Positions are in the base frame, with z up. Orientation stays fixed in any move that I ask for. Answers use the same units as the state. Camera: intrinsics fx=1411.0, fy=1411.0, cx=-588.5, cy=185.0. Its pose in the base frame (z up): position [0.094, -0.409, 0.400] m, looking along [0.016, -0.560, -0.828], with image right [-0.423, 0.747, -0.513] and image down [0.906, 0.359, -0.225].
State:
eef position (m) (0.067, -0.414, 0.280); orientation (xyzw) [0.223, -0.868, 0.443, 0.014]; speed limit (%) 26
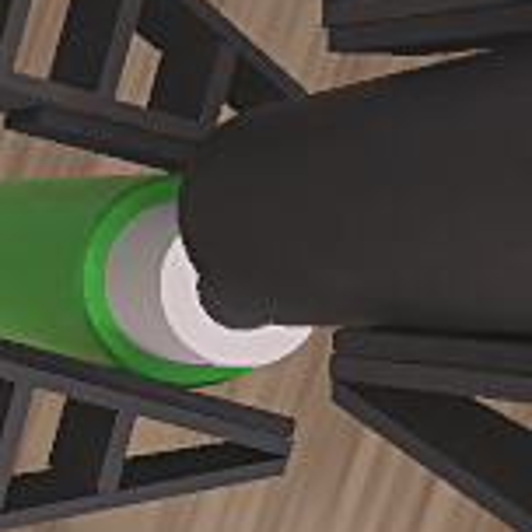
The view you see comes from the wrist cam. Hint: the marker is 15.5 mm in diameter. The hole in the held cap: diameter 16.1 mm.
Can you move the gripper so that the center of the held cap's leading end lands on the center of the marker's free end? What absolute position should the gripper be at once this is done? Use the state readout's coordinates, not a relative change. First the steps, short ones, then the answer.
Now at (0.067, -0.414, 0.280)
Move by (0.006, 0.002, -0.002)
x: 0.067 + 0.006 = 0.073
y: -0.414 + 0.002 = -0.412
z: 0.280 - 0.002 = 0.278
So: (0.073, -0.412, 0.278)
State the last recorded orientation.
[0.223, -0.868, 0.443, 0.014]
